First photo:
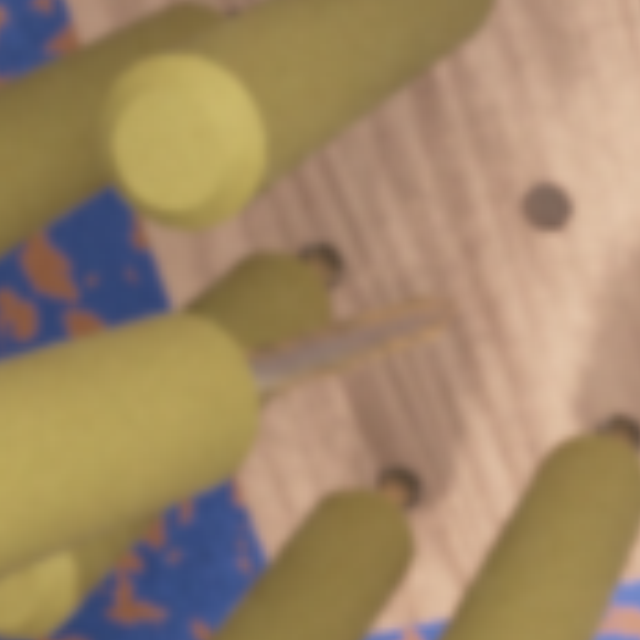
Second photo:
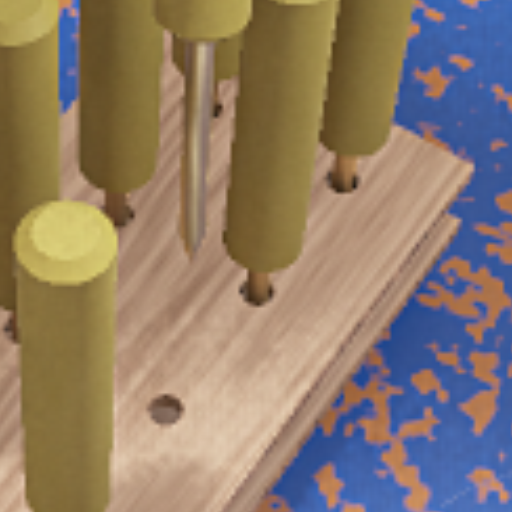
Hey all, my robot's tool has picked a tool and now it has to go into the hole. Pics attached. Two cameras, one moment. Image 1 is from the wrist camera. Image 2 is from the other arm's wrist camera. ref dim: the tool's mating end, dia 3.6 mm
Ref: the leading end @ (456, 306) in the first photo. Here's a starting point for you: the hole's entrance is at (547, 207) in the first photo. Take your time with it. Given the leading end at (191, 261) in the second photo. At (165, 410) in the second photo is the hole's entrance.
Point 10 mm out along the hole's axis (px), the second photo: (167, 374)
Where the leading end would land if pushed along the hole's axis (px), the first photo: (557, 188)
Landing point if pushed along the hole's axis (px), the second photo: (180, 407)
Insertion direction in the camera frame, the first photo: [0.10, -0.40, 0.91]
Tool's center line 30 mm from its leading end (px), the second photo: (198, 81)
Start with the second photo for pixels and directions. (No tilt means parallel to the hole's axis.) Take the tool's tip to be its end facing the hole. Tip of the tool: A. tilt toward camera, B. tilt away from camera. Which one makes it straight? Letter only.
B
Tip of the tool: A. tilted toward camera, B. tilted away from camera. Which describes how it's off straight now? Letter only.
A
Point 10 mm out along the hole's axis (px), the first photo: (524, 234)
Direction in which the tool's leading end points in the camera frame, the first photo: [0.28, -0.23, 0.93]
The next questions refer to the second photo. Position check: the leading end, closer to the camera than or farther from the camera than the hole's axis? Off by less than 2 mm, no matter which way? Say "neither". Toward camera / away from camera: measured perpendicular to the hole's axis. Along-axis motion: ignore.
neither
